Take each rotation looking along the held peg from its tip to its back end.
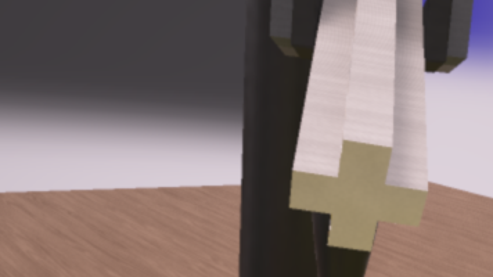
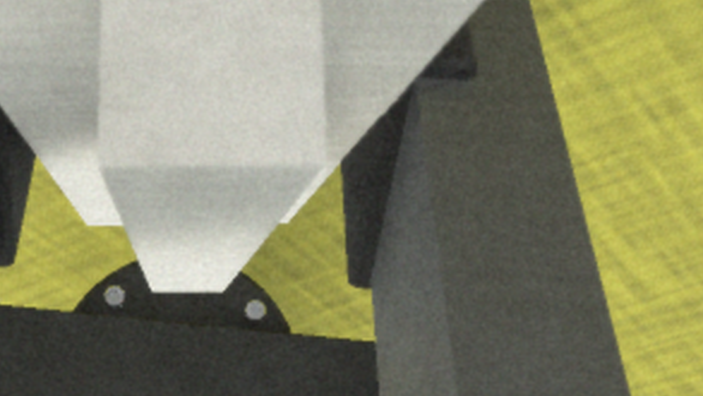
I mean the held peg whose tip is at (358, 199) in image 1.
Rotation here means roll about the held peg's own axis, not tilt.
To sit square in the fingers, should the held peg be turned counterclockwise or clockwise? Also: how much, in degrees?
4.0° counterclockwise
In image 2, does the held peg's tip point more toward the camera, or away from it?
Away
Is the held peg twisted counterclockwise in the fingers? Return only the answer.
No
